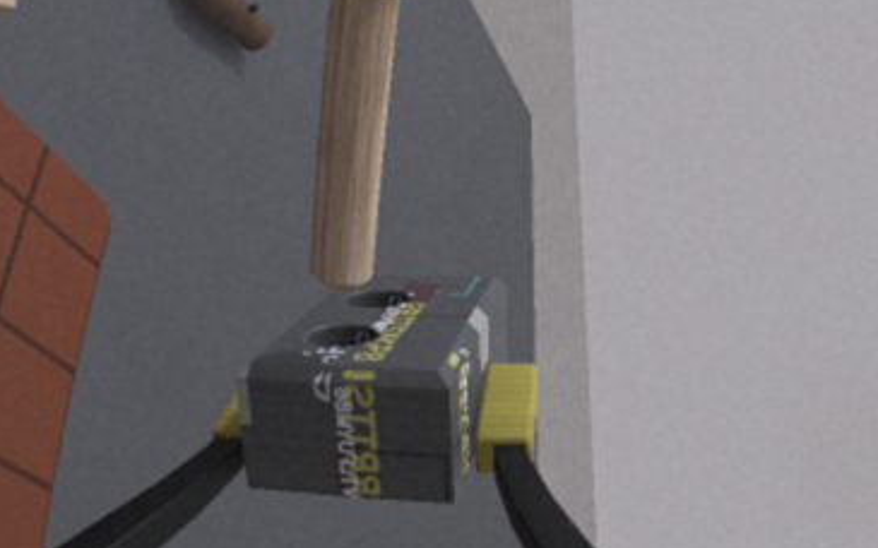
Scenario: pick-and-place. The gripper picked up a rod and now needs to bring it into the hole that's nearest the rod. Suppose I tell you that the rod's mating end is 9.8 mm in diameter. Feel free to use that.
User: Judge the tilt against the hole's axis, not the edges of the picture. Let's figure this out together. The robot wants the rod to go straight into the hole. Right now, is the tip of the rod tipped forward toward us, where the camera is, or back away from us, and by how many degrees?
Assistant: Back away from us, 10 degrees.
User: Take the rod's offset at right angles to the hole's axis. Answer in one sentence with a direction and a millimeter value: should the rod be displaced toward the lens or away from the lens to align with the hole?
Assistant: It should be displaced 7.6 mm away from the lens.
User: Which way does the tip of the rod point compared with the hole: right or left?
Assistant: Left
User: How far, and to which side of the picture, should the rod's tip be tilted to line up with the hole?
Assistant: 6° to the right
